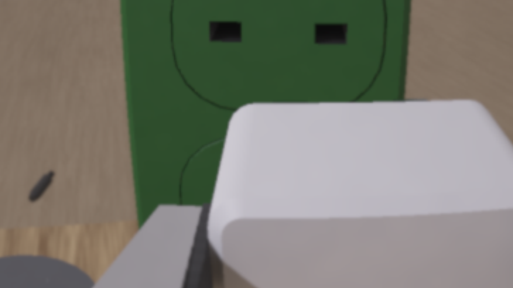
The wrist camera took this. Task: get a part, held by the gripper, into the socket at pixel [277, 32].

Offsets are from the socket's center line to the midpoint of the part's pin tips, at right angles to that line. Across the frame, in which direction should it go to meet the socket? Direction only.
left
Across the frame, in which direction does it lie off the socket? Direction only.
right
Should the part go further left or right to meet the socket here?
left
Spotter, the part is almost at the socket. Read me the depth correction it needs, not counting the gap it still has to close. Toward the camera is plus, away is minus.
+9.8 mm
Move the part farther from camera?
No
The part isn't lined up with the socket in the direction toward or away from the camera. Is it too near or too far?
Too far
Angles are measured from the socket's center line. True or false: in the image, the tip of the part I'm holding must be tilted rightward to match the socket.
True
